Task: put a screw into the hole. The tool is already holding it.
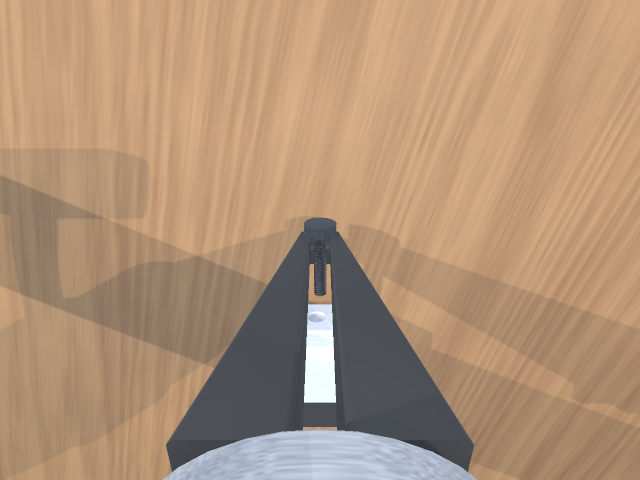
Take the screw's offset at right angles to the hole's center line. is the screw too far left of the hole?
no
